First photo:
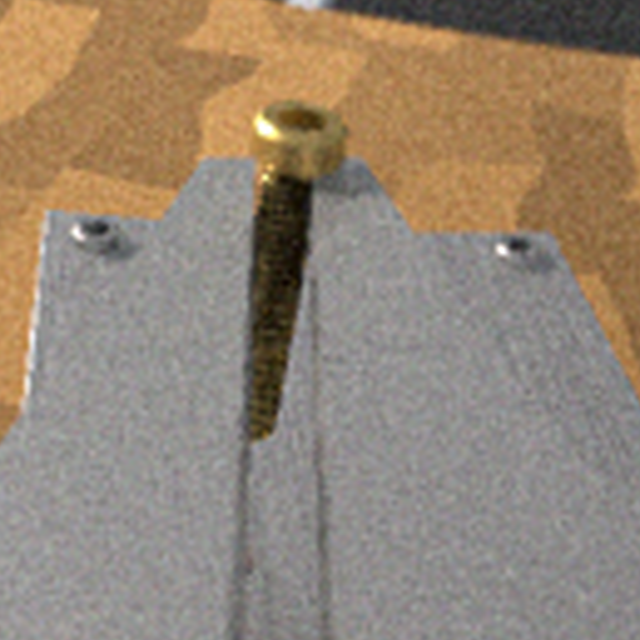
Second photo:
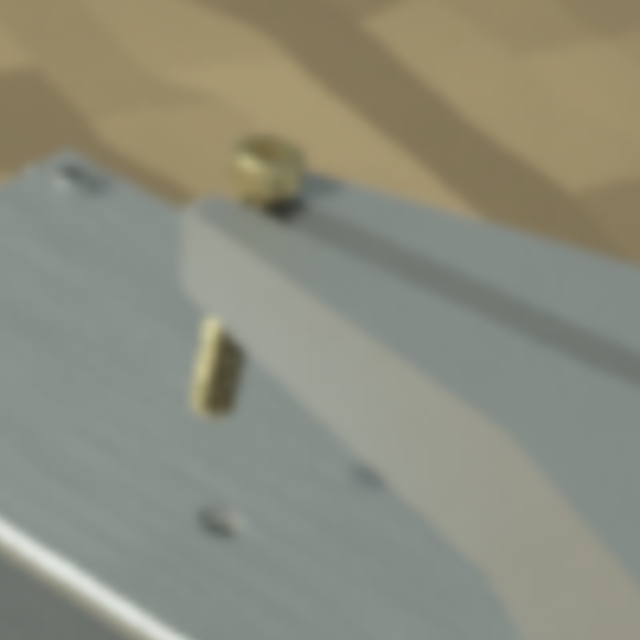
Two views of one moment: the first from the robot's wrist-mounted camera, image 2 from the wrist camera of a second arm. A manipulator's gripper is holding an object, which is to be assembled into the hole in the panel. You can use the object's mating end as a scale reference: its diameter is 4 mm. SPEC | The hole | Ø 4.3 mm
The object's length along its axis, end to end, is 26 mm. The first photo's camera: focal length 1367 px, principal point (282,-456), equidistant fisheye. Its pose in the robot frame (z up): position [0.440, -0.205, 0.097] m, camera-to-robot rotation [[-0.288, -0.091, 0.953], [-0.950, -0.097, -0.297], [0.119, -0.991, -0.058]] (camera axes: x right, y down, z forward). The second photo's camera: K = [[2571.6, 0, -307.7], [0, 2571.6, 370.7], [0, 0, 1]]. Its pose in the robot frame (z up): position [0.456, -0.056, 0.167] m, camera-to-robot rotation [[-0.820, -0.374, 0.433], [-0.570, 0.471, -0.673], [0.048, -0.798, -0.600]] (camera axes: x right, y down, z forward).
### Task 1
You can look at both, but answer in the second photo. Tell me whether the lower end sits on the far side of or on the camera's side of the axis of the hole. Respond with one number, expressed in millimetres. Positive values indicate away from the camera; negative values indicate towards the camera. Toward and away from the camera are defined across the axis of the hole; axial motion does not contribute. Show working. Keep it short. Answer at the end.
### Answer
The second photo: lower end at (212,406), hole at (222,520)
The first photo: lower end at (248,426), hole at (230,557)
Let g be the gap along the axis, d the offset away from the second photo's camera, and s the offset to the right in the second photo
s ≈ -3.0 mm
In the second photo it looks 9.7 mm out along the axis: 0.78 g + 0.62 d + 0.01 s = 9.7
In the first photo it looks -0.2 mm across the axis (right is positive): 0.78 d + 0.63 s = -0.2
Solving: g = 10.8 mm, d = 2.2 mm
Answer: 2.2
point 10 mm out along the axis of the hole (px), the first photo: (244,464)
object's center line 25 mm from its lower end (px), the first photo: (299,137)
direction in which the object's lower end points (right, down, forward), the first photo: [-0.14, 0.99, 0.05]
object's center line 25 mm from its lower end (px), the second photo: (266,165)
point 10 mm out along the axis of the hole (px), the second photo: (241,434)
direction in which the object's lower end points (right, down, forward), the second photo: [-0.06, 0.81, 0.59]
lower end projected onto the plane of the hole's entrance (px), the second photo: (192,498)
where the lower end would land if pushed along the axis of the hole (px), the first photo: (233,525)
